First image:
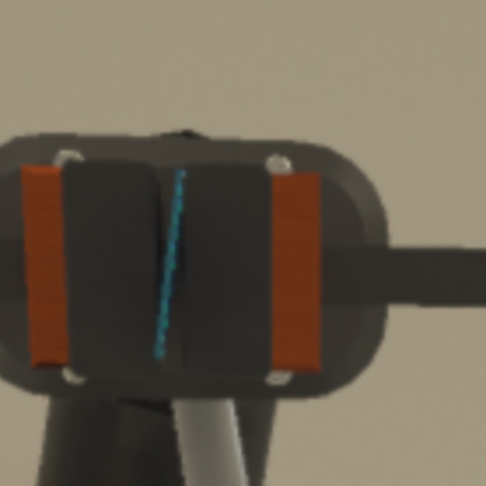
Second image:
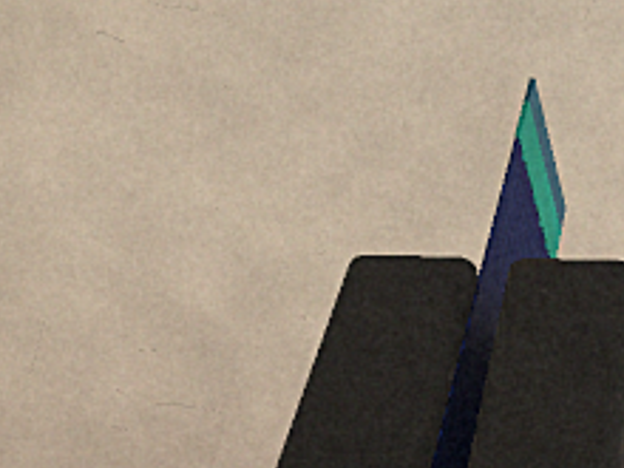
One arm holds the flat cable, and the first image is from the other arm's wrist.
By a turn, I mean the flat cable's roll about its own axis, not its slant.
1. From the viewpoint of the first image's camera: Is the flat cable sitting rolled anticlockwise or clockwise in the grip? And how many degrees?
8° clockwise
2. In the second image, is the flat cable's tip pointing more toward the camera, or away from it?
Away
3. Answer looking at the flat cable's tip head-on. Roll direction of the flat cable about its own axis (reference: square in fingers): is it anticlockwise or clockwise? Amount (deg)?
8° clockwise
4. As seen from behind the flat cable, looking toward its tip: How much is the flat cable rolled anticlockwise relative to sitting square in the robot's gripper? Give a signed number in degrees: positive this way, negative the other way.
8
